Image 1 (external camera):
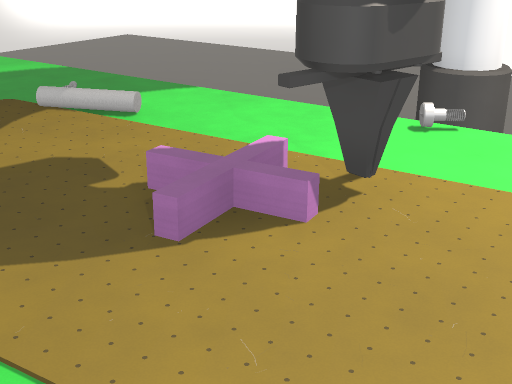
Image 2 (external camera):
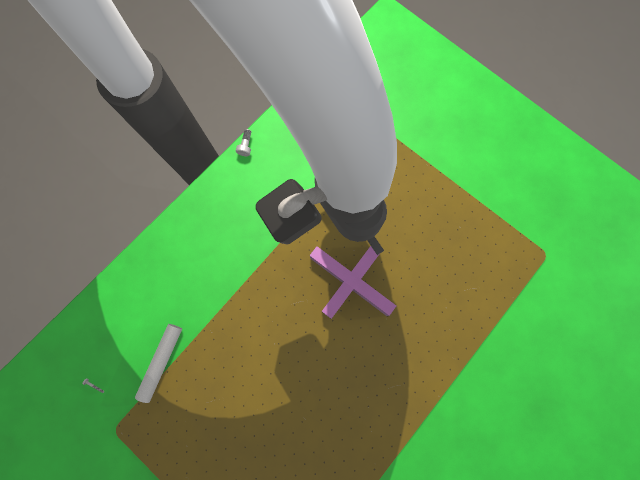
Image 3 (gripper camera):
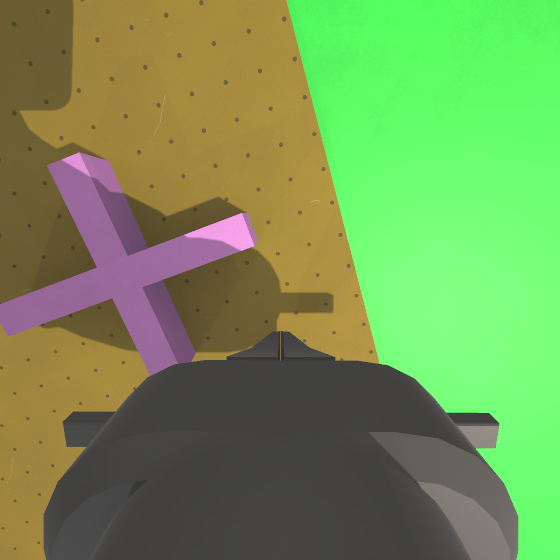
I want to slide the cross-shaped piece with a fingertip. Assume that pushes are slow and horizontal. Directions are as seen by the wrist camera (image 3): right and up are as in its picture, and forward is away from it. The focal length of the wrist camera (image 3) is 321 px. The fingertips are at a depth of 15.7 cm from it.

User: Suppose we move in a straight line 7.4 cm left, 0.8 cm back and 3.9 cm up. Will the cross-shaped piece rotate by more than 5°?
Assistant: No.

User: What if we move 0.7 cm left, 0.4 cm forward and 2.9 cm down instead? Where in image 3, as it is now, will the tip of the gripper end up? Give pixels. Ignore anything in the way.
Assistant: [267, 402]

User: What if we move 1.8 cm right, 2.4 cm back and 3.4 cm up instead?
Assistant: [324, 274]
